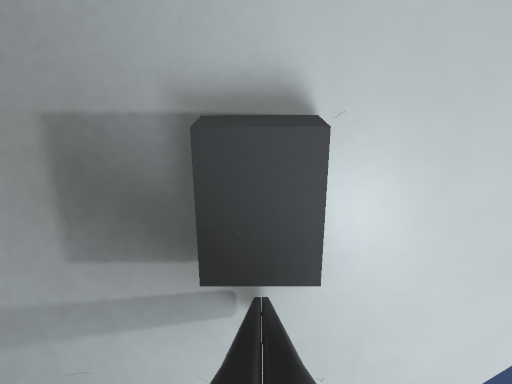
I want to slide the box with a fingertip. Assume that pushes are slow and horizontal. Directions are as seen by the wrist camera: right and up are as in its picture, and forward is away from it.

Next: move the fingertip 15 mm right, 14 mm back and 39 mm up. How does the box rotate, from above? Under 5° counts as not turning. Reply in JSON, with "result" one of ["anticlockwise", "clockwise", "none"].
{"result": "anticlockwise"}

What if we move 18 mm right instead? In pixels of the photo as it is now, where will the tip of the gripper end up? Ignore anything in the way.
(300, 308)

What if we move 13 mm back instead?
(262, 318)
